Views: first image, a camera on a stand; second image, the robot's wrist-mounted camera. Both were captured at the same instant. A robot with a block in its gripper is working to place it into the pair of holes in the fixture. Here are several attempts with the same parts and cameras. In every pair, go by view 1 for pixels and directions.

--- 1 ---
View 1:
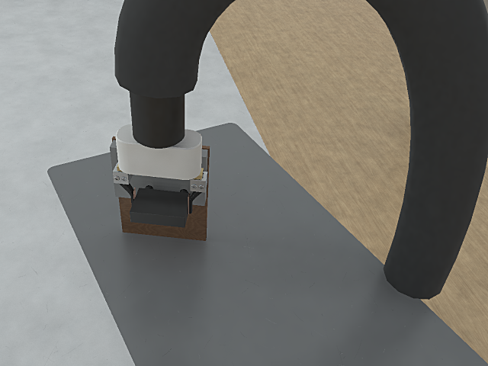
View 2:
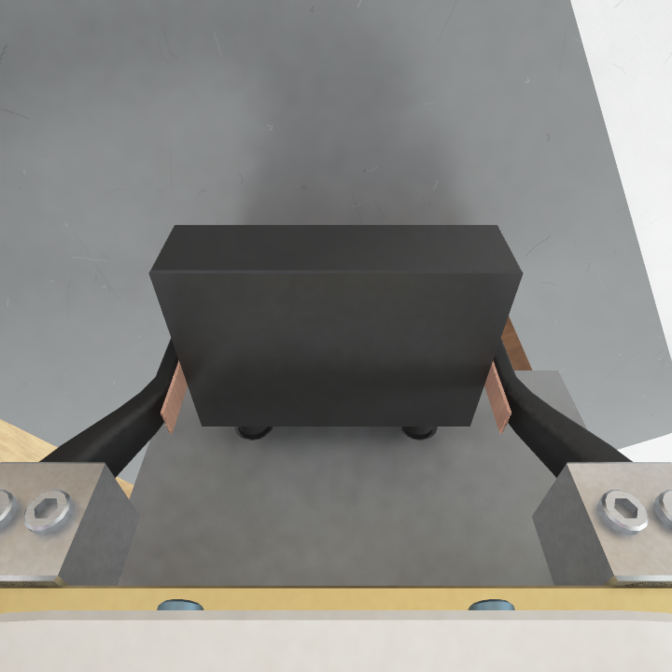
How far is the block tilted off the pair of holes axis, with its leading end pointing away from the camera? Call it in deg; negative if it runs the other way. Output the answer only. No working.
0

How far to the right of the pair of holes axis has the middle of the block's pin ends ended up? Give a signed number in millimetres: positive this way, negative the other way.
0.0

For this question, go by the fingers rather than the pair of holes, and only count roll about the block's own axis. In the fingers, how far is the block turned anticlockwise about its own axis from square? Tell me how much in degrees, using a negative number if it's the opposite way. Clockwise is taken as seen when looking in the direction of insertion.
0
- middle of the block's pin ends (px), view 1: (166, 190)

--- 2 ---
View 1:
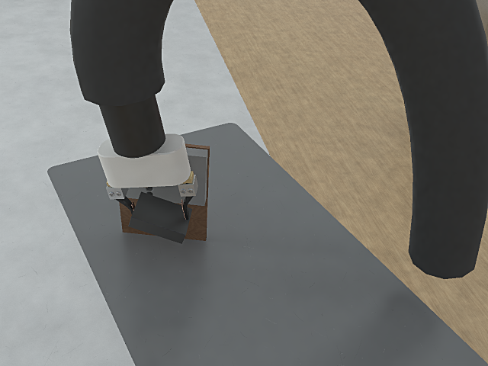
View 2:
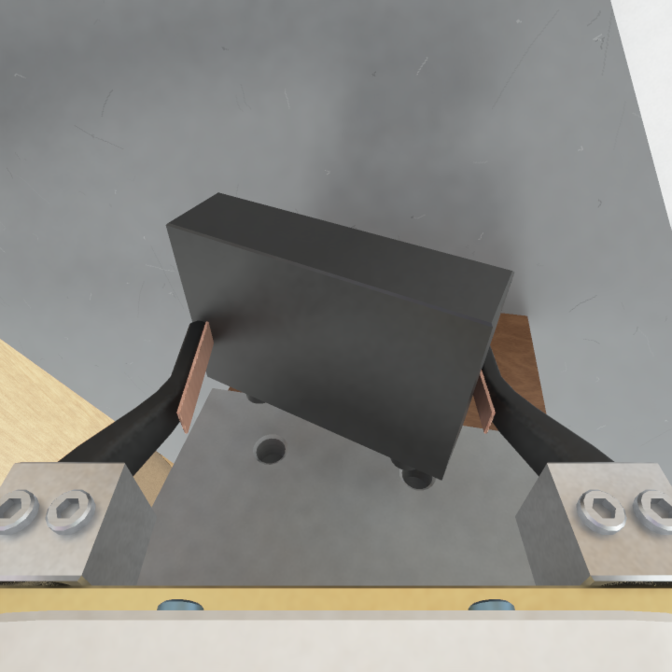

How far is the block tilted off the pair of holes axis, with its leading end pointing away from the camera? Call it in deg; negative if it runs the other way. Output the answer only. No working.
-1

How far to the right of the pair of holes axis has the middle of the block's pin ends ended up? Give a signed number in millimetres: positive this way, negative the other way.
3.6

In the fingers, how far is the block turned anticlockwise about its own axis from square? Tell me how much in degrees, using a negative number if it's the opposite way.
-28
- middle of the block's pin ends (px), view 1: (166, 199)
